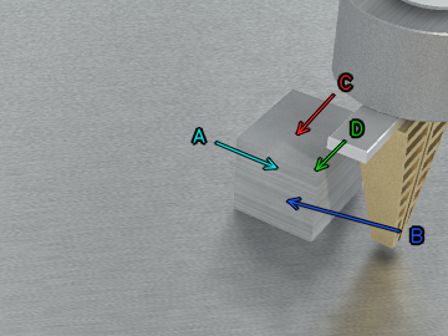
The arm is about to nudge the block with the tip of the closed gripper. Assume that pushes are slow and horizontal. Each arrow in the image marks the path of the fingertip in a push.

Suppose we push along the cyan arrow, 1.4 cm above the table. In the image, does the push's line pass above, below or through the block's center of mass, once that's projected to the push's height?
Through it

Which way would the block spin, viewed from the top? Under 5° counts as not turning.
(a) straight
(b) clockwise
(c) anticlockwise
a
